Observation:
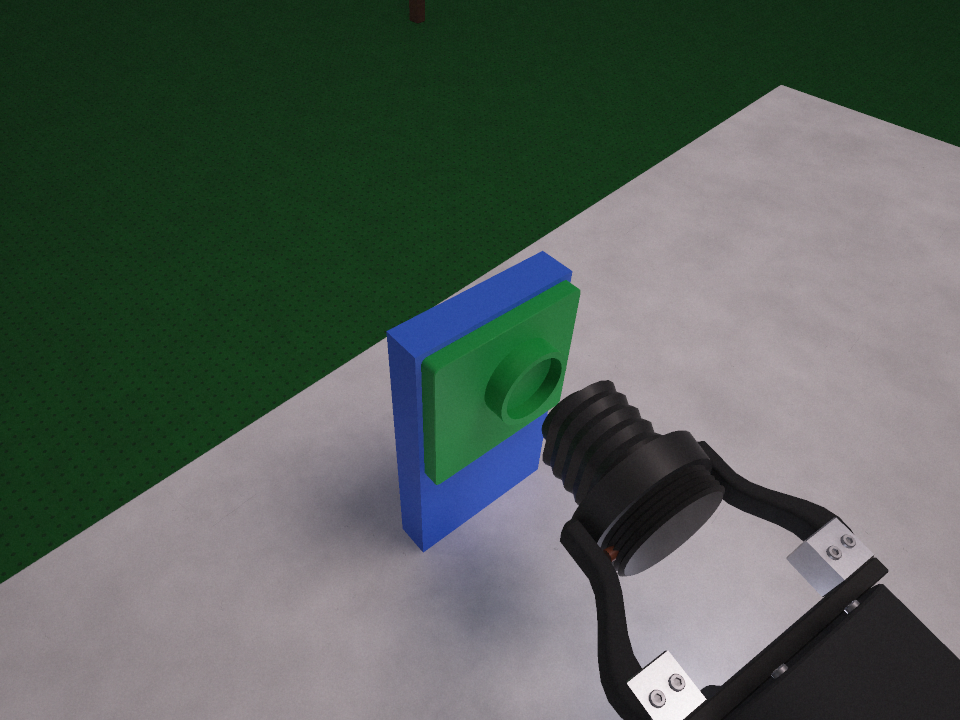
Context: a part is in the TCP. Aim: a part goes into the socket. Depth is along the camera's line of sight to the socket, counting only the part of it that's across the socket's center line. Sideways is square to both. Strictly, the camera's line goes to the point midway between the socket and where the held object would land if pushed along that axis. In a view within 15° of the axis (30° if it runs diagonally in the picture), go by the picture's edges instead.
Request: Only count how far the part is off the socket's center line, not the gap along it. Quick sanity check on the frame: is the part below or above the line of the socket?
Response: Above

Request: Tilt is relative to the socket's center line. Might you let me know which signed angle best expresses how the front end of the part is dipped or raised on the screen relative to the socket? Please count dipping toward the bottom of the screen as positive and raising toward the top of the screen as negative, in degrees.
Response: -8°

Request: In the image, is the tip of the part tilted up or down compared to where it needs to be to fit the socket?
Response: up

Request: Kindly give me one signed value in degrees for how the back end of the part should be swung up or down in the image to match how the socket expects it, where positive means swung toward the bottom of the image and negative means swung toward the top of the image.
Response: -8°

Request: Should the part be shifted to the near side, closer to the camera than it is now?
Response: No

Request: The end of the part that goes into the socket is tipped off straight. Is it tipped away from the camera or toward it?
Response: away
